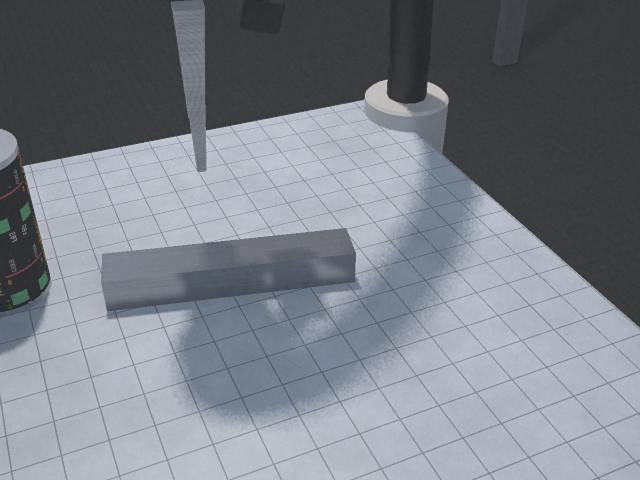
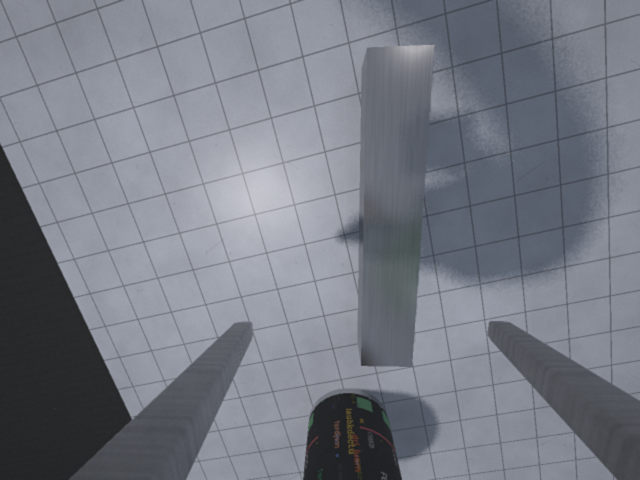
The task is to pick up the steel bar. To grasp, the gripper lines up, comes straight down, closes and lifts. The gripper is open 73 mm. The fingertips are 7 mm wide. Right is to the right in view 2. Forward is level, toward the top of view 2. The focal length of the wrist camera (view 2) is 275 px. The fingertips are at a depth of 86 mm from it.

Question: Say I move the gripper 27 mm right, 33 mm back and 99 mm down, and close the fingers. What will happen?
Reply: It swings in the fingers, since they grip too far from its center of mass.

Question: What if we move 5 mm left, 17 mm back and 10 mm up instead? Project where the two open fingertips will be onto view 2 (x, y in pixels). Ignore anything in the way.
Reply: (230, 400) and (481, 403)

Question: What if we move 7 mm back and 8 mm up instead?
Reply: (246, 364) and (500, 365)

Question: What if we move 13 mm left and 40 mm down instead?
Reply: (250, 281) and (410, 279)

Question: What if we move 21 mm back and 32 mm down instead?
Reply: (275, 332) and (441, 332)
